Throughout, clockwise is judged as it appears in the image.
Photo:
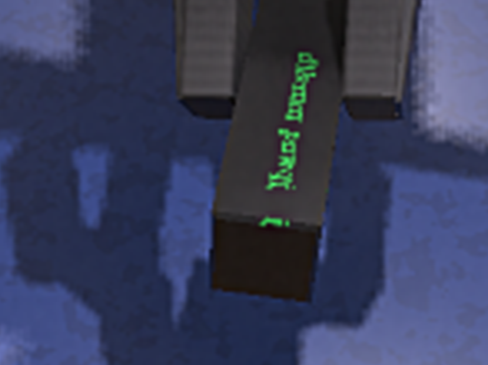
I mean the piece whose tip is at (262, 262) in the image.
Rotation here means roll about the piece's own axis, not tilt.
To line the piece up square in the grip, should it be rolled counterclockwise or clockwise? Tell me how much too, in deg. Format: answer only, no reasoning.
Counterclockwise, 8.4°

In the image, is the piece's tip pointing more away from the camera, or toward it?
Toward
